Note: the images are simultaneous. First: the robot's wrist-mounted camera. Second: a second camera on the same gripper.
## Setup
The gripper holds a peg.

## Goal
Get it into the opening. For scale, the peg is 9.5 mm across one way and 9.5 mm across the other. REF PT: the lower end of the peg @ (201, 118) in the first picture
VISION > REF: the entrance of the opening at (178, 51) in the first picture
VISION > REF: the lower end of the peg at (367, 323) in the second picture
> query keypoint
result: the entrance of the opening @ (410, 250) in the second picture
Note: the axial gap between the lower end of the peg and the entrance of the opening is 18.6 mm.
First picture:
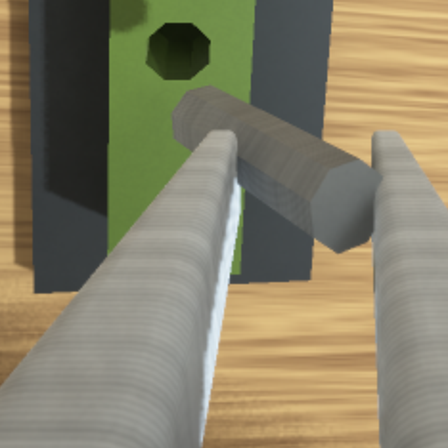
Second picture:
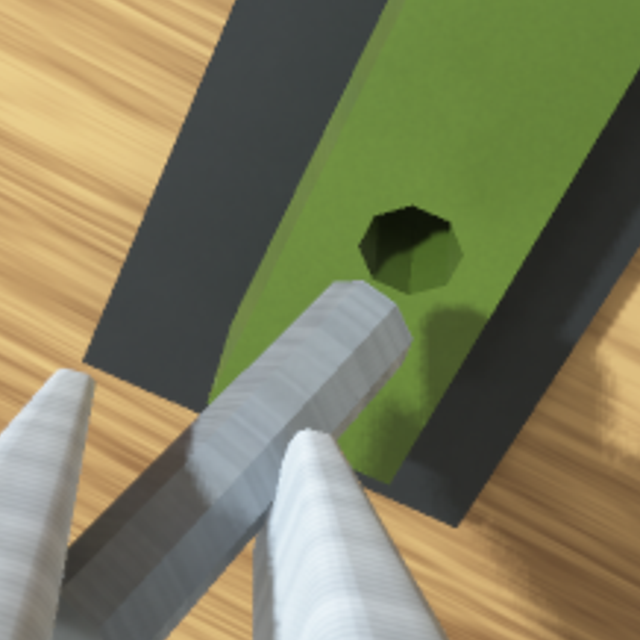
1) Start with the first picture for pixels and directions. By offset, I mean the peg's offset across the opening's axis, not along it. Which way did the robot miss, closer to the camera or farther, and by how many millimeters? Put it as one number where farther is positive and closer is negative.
+2 mm
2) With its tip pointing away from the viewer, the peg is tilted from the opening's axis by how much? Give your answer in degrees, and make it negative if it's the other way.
17
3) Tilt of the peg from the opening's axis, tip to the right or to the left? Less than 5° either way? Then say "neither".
left
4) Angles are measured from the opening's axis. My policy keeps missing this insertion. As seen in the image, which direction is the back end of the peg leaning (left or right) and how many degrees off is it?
Right, 22 degrees
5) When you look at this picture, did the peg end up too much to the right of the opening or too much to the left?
right
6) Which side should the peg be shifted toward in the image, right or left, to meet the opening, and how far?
Left, 4 mm
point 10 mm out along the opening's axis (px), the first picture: (175, 79)
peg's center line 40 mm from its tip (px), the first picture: (340, 201)
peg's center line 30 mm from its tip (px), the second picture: (171, 534)
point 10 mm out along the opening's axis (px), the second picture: (405, 303)
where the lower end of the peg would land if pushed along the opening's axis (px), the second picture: (381, 222)
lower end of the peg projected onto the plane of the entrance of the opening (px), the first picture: (203, 61)
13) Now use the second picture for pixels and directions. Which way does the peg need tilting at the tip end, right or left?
Left
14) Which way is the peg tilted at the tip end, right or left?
Right
